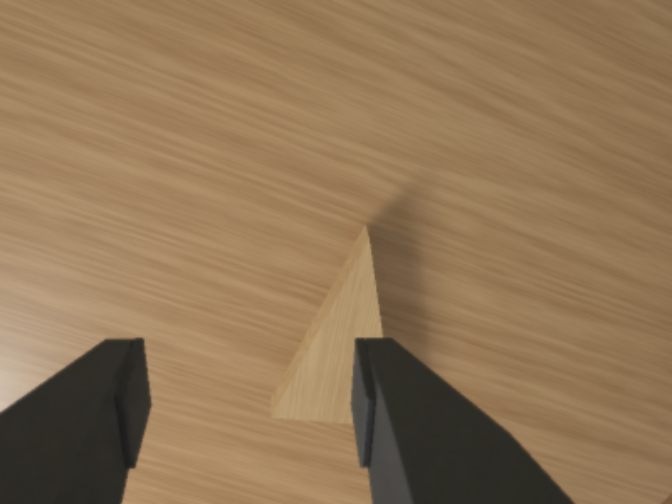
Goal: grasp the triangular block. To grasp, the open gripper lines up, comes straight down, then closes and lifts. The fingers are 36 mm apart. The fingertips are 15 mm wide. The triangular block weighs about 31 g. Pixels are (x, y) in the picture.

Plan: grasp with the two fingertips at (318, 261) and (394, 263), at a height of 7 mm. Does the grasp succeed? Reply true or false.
true
